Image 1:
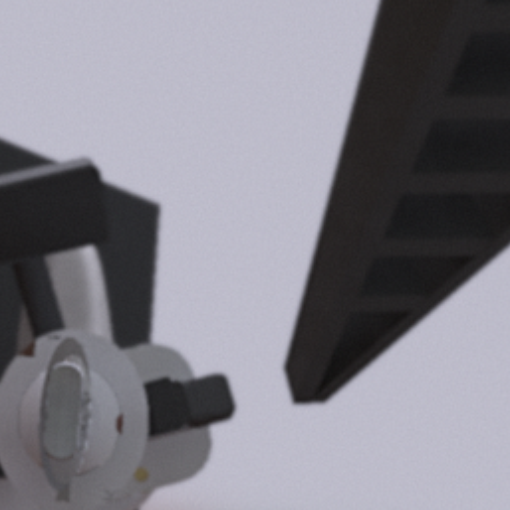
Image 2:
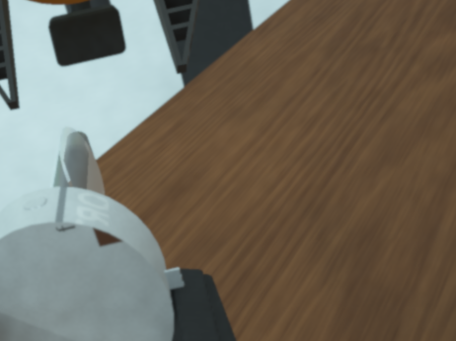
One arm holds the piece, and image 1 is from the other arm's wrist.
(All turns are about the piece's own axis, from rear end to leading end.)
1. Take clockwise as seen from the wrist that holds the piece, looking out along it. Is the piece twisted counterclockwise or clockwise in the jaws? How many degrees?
Counterclockwise, 20°
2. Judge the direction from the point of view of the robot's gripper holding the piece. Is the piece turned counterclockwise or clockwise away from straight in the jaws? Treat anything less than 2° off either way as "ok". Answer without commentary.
Counterclockwise
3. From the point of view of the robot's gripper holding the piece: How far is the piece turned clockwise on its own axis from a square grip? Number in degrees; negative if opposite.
-20
